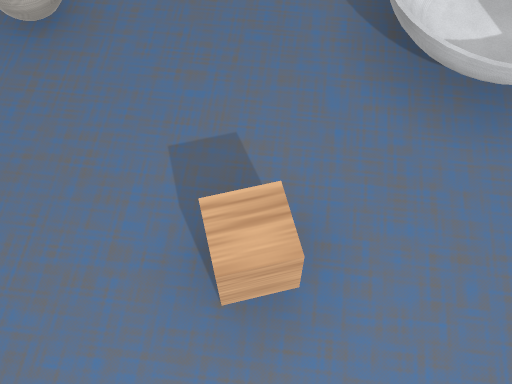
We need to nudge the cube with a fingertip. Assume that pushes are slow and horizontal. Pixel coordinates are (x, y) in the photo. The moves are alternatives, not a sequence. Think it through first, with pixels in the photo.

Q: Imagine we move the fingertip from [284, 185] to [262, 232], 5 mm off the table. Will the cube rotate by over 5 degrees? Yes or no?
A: Center of mass: [250, 244]
The line of the push goes through the center of mass.
The fingertip meets that side 37° from head-on, so it slides along it, and the force ends up left of the center of mass.
That turns it clockwise.
Answer: Yes

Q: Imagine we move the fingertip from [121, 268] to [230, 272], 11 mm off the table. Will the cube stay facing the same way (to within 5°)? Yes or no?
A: Center of mass: [250, 244]
Looking along the push, its line passes 11 mm right of the center of mass.
Pushing on the right turns it counterclockwise.
Answer: No

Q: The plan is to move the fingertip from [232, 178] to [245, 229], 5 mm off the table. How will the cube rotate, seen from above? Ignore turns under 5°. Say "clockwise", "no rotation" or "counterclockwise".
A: Center of mass: [250, 244]
The line of the push goes through the center of mass.
That leaves almost no lever to turn it.
Answer: no rotation

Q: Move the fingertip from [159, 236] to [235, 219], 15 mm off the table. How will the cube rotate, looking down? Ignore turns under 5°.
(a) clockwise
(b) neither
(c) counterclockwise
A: Center of mass: [250, 244]
Looking along the push, its line passes 15 mm left of the center of mass.
Pushing on the left turns it clockwise.
Answer: a

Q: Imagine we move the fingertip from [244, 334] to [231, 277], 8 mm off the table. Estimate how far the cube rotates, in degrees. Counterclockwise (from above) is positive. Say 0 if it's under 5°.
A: Center of mass: [250, 244]
Looking along the push, its line passes 11 mm left of the center of mass.
Pushing on the left turns it clockwise.
Answer: -22

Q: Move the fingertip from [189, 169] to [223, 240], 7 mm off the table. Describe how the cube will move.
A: Center of mass: [250, 244]
Looking along the push, its line passes 9 mm right of the center of mass.
Pushing on the right turns it counterclockwise.
Answer: It slides, and turns counterclockwise by about 25° (seen from above).

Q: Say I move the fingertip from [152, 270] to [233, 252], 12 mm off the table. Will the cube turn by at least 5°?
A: Center of mass: [250, 244]
Looking along the push, its line passes 1 mm left of the center of mass.
That leaves almost no lever to turn it.
Answer: No.
